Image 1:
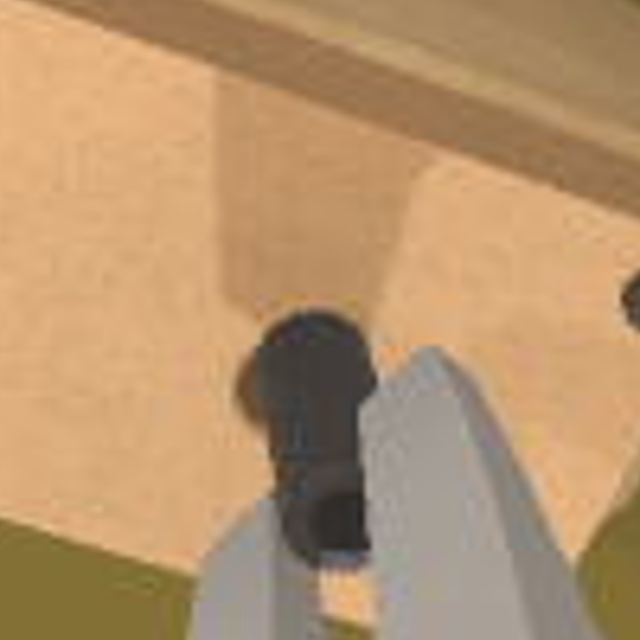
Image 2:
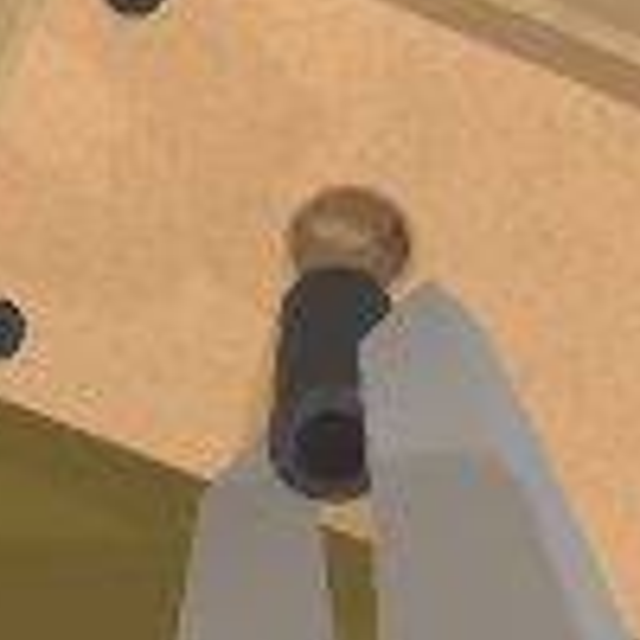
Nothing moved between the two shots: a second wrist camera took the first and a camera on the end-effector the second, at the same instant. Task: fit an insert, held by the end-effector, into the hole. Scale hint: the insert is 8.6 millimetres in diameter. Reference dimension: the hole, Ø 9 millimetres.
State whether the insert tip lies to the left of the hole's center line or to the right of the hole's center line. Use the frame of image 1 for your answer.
Right

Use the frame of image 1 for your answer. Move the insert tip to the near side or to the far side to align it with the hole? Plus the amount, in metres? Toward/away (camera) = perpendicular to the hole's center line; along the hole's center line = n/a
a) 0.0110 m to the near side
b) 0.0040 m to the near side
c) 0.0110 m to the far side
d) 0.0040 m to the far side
d

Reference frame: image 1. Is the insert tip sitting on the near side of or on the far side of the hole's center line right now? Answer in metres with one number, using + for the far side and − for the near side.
-0.0040

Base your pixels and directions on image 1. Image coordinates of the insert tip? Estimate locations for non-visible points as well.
(313, 361)

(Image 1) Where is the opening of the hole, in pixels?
(297, 391)

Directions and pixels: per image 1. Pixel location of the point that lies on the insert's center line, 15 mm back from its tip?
(336, 470)

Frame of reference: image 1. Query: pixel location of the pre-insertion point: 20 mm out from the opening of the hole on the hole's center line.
(326, 539)

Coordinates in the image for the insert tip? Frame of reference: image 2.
(337, 317)

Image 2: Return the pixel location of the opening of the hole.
(349, 249)

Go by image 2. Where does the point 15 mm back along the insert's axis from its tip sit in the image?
(334, 405)

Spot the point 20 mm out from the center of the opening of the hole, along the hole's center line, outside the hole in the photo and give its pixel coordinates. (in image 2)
(347, 360)

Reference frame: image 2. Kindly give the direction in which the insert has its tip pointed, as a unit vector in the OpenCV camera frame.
[0.05, -0.32, 0.95]

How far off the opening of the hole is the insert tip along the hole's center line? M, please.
0.0030 m

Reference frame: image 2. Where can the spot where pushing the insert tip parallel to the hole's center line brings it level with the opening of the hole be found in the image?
(337, 301)

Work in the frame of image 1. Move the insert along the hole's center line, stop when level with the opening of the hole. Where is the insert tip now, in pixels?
(308, 341)
